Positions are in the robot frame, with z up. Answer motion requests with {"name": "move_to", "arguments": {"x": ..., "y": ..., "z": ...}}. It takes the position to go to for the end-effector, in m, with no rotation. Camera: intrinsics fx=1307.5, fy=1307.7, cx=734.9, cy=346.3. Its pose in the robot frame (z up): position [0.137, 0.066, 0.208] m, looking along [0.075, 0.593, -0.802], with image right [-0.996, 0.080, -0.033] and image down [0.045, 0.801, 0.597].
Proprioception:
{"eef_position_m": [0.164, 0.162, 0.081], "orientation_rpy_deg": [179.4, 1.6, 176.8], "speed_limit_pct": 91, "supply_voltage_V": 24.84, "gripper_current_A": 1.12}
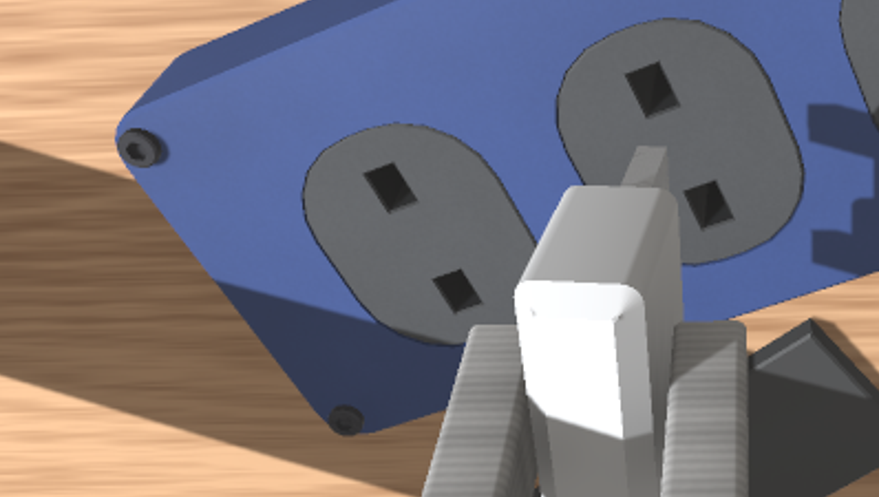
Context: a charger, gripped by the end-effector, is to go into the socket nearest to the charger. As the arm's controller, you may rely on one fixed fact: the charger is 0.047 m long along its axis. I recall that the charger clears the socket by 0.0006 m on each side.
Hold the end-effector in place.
{"name": "move_to", "arguments": {"x": 0.164, "y": 0.162, "z": 0.081}}
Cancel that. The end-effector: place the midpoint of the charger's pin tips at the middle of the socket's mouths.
{"name": "move_to", "arguments": {"x": 0.163, "y": 0.164, "z": 0.053}}
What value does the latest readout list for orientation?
[179.4, 1.6, 176.8]
